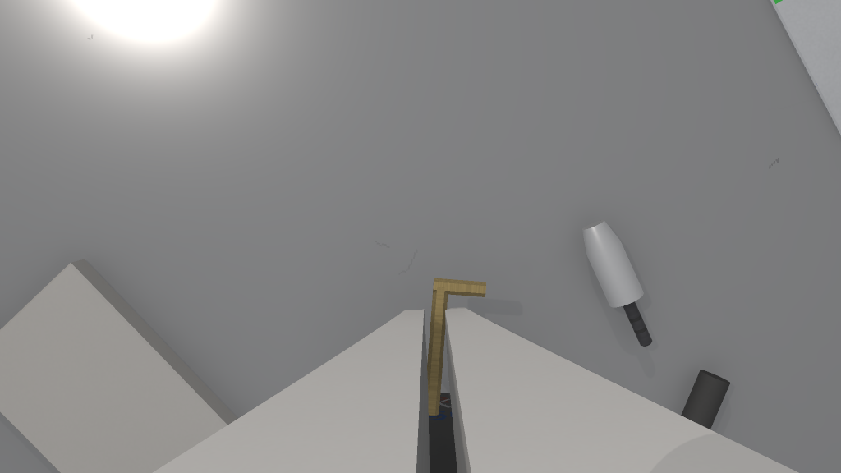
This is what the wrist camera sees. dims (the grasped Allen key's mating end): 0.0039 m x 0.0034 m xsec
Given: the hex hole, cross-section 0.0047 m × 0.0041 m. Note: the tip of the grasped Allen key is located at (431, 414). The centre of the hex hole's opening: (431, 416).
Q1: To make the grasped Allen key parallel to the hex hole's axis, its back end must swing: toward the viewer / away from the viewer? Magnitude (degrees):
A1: Toward, 8°
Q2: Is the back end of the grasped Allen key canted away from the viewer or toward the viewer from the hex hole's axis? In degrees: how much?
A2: Away, 8°
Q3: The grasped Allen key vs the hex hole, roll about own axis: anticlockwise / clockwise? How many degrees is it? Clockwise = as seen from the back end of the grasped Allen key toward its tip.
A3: Hard to tell from this view: somewhere between 12° clockwise and 19° anticlockwise. I'd look again from closer, or from another side.
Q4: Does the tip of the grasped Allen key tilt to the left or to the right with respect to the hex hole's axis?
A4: Left
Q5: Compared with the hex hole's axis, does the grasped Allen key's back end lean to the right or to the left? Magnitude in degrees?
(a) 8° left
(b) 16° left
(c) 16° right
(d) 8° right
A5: d
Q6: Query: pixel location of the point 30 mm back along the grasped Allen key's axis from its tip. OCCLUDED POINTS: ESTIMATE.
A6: (440, 295)
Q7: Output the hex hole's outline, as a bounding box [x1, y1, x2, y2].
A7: [422, 413, 440, 419]
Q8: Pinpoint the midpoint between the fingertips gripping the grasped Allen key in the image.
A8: (435, 337)
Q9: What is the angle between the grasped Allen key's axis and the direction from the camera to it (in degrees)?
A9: 78°
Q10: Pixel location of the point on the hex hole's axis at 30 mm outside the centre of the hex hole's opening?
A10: (424, 298)
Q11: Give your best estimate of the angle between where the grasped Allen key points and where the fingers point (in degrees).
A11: 100°
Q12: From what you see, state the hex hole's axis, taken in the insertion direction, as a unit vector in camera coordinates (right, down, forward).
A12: [0.06, 0.99, 0.09]
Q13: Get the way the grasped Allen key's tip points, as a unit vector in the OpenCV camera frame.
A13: [-0.08, 1.00, -0.05]
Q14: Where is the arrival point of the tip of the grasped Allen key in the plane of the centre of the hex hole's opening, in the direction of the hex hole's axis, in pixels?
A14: (431, 416)
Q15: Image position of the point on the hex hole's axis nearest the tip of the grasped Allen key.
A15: (431, 414)
